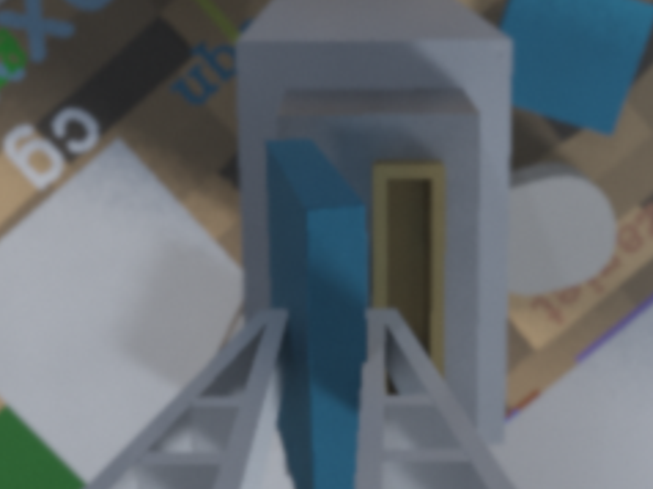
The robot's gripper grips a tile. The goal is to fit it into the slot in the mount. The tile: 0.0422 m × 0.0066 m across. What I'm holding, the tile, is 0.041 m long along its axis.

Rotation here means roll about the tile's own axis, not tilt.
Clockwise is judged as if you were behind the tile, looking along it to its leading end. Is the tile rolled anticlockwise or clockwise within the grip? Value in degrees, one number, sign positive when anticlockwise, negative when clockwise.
0
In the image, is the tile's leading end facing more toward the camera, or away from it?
Away
